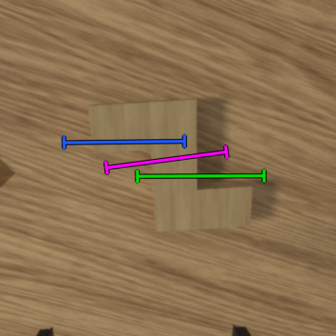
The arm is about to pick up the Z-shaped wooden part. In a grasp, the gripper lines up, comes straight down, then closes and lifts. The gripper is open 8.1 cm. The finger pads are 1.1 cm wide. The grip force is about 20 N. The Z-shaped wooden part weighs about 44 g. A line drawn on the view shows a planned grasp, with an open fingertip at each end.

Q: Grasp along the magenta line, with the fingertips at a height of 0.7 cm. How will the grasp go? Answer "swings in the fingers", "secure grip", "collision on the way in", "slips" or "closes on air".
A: secure grip
